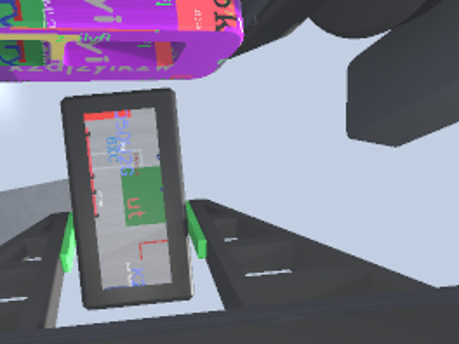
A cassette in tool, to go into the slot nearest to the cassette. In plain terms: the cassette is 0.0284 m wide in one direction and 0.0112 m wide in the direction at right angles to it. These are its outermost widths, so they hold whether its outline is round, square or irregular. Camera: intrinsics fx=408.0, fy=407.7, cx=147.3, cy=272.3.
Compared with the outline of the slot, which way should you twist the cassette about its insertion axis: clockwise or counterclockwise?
Twist it clockwise.
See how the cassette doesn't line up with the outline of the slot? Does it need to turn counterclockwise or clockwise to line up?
clockwise
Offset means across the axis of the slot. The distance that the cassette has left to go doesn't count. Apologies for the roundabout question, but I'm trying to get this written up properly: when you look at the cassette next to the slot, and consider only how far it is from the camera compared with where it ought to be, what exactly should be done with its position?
Move it closer to the camera
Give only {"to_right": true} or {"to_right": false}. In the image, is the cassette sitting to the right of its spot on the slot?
{"to_right": false}
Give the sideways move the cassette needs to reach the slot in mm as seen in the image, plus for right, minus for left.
+2.9 mm
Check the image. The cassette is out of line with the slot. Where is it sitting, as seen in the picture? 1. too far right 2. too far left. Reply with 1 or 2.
2
